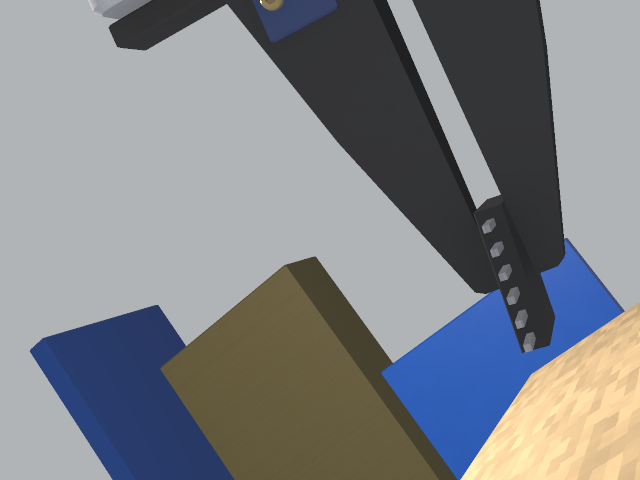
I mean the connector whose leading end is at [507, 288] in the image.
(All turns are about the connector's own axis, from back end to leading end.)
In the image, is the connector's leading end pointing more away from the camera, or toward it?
Toward
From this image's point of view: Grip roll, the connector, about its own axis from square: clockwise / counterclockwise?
Clockwise
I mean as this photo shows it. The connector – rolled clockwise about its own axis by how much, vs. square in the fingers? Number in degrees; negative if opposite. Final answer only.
5
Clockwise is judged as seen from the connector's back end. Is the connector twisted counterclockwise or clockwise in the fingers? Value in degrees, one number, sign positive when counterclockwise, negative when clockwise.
5
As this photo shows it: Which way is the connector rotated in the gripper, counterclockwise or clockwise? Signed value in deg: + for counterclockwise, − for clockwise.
-5
